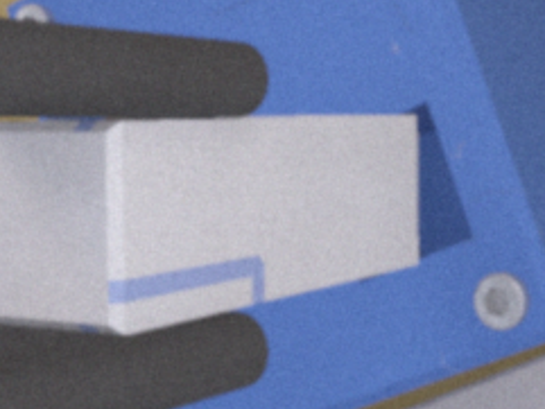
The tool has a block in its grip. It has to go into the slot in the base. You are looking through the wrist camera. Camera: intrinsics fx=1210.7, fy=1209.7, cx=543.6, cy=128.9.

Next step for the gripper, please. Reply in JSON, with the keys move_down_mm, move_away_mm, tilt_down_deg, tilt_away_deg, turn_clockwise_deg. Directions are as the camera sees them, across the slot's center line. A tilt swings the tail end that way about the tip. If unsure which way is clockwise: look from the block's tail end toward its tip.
{"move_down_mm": 0.9, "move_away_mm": 2.0, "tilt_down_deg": -1, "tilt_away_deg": 0, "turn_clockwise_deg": -22}
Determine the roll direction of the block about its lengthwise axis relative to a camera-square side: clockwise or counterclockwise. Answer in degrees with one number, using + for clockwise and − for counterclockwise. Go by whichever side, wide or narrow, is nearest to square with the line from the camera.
7
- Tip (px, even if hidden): [358, 187]
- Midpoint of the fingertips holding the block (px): [192, 211]
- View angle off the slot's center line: 32°
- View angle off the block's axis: 33°
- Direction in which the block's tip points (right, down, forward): [0.41, -0.02, 0.91]
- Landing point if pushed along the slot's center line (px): [407, 184]
